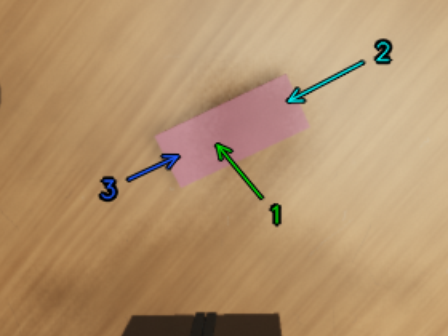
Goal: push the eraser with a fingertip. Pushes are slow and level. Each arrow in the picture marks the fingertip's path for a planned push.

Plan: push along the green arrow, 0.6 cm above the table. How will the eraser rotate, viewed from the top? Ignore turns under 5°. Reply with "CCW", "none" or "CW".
CW
